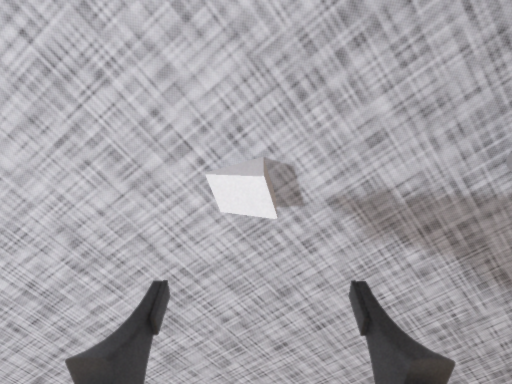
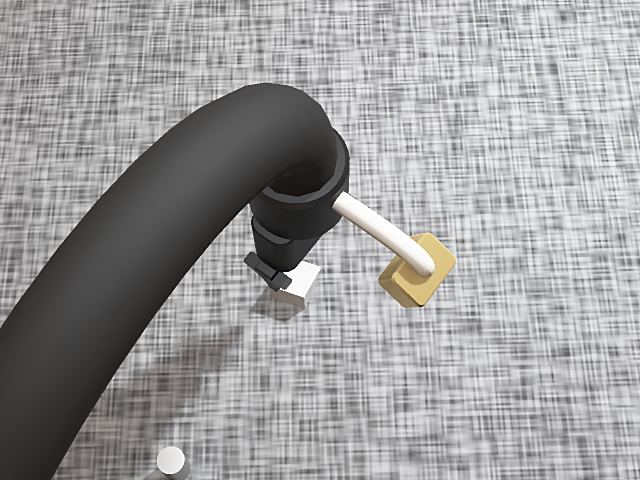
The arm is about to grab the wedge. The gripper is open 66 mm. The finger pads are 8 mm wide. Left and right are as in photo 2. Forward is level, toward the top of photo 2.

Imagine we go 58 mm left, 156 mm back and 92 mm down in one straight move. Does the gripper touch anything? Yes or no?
No
